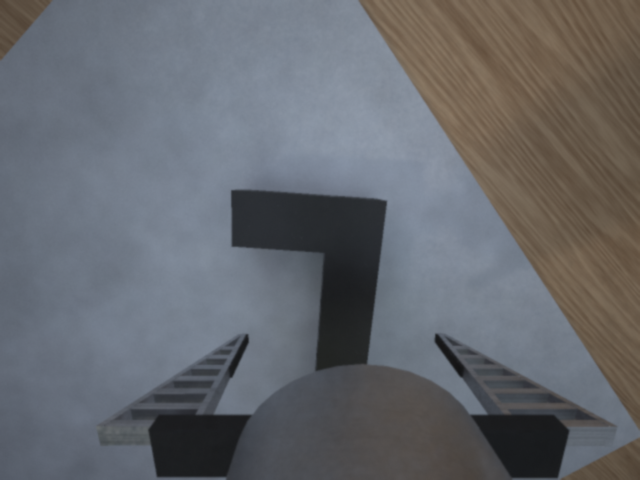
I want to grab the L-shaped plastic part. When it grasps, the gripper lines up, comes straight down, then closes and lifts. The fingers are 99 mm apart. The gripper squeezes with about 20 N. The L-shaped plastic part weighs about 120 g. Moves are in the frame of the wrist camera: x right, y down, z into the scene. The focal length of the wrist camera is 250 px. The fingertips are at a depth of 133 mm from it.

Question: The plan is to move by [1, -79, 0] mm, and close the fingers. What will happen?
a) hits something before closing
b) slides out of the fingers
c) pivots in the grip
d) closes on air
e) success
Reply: a

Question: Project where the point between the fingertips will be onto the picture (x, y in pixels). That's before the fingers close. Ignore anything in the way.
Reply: [344, 188]

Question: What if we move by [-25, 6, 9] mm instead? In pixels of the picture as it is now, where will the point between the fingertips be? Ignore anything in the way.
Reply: [296, 341]

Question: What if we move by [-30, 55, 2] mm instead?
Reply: [285, 437]

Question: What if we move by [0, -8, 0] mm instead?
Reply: [341, 322]
